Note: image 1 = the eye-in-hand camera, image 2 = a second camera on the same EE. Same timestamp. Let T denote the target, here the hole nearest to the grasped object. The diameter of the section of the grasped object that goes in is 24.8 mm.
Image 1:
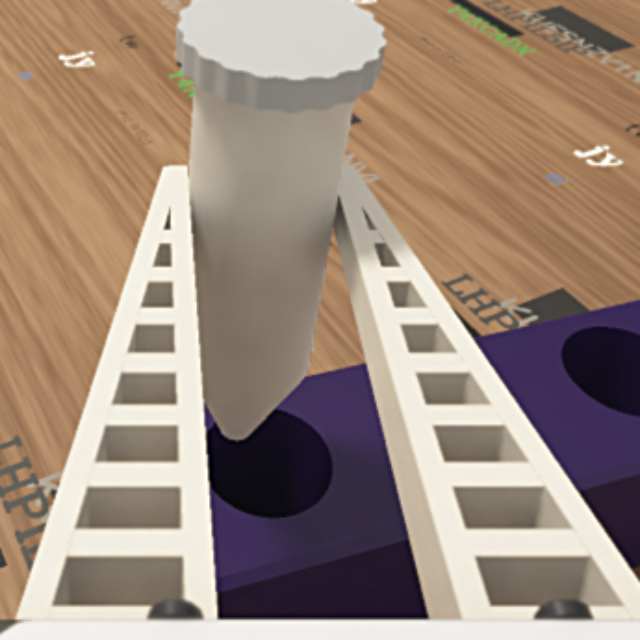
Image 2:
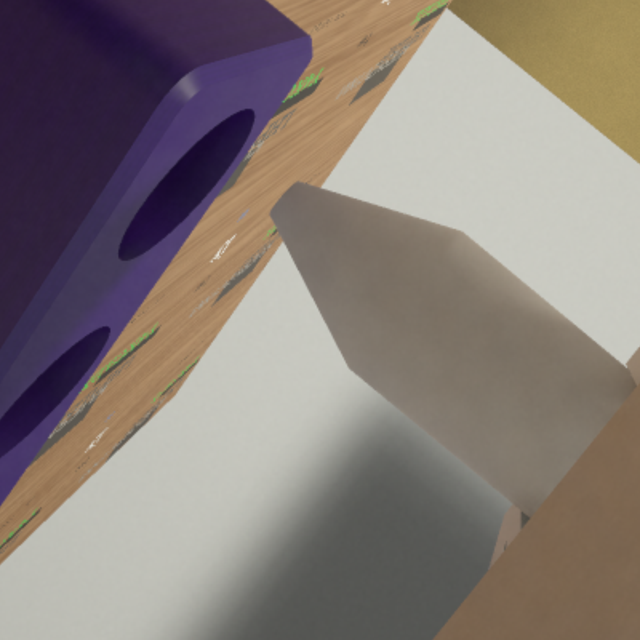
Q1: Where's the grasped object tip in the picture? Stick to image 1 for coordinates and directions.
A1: (235, 427)

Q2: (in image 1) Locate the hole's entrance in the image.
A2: (266, 459)

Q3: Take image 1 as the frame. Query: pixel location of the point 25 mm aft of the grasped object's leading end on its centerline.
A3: (245, 339)

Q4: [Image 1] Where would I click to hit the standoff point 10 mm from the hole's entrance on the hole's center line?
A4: (269, 428)

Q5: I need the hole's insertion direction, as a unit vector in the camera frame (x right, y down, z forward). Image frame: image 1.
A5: [-0.01, 0.83, 0.56]

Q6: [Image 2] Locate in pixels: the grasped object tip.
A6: (284, 197)

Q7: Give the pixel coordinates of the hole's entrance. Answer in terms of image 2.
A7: (189, 184)

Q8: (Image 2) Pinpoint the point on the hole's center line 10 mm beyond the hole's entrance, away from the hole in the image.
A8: (244, 228)

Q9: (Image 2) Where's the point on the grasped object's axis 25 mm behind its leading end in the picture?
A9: (420, 310)

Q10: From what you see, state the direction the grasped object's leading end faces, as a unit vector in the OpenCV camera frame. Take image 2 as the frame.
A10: [-0.77, -0.64, -0.01]

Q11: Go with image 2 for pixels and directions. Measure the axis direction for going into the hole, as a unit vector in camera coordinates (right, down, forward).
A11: [-0.78, -0.63, -0.01]

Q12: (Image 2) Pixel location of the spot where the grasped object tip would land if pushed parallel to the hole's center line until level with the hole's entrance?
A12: (218, 144)

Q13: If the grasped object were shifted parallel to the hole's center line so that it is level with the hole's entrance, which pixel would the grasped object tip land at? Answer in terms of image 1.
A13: (232, 465)

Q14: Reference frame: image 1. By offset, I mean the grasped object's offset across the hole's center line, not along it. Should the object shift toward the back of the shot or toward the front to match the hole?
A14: Toward the back

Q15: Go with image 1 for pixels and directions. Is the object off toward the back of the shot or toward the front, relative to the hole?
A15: Toward the front

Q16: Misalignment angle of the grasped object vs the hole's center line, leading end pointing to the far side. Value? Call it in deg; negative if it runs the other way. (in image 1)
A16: -0.2

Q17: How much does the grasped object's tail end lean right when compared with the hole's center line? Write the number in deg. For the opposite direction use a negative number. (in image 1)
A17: +0.8

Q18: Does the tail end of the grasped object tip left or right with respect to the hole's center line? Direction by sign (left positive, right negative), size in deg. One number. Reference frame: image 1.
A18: -0.8
